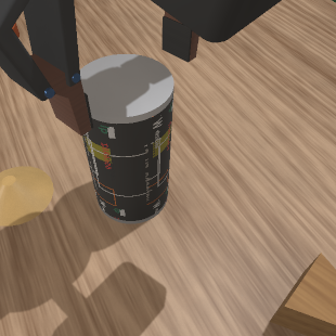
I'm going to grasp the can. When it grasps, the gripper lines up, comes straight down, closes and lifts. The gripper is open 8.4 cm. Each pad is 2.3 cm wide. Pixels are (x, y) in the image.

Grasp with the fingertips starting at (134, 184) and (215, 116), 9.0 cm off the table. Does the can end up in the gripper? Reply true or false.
false
